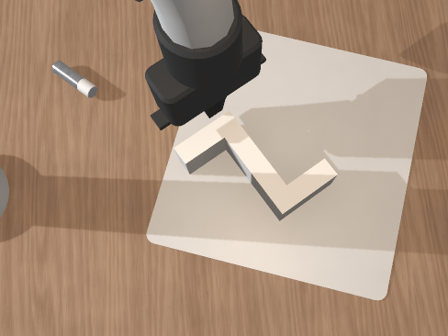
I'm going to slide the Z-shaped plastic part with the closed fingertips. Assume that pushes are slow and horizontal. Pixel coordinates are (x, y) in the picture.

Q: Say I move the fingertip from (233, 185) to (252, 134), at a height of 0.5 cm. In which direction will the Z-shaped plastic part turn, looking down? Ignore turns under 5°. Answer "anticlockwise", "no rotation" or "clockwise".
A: clockwise
